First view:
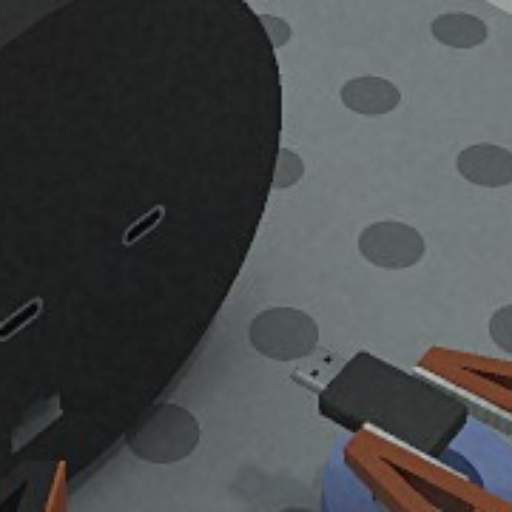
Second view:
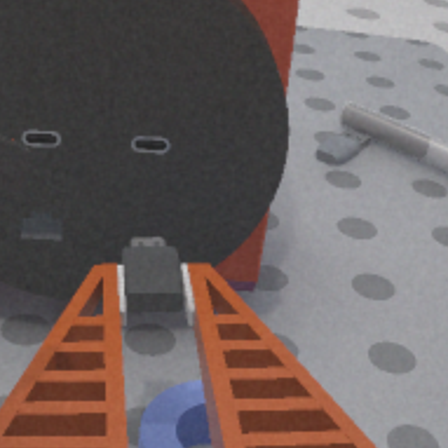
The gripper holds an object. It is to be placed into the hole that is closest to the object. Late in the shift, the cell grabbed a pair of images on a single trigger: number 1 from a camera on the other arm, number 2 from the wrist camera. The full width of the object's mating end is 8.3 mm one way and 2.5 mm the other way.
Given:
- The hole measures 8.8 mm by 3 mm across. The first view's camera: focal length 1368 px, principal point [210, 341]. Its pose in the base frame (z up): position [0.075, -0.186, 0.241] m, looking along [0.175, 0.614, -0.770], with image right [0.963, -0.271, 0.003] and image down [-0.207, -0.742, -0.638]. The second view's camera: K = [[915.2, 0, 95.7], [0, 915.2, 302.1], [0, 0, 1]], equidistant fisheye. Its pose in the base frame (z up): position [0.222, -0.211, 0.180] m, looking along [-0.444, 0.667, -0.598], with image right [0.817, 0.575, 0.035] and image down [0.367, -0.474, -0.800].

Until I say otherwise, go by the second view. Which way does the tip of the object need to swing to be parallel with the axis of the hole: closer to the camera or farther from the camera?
closer

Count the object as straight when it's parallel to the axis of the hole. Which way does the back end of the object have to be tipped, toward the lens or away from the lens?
Away from the lens

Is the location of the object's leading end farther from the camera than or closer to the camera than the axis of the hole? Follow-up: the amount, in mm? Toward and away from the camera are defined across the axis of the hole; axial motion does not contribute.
farther, 6.9 mm

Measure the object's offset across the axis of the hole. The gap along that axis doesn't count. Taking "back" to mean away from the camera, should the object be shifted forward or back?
forward
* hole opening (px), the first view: [143, 225]
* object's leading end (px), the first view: [305, 362]
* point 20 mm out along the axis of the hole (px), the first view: [228, 282]
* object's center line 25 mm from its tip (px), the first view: [431, 430]
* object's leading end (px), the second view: [147, 241]
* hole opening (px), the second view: [150, 144]
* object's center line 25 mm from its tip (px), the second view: [153, 296]
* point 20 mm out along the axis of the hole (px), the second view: [150, 180]
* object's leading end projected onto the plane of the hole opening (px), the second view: [148, 167]
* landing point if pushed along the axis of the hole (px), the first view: [145, 252]

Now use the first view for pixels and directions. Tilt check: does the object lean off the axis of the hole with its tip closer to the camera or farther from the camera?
farther

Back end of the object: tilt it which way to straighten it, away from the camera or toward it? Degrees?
Away from the camera, 2°

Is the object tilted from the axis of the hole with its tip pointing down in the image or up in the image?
down
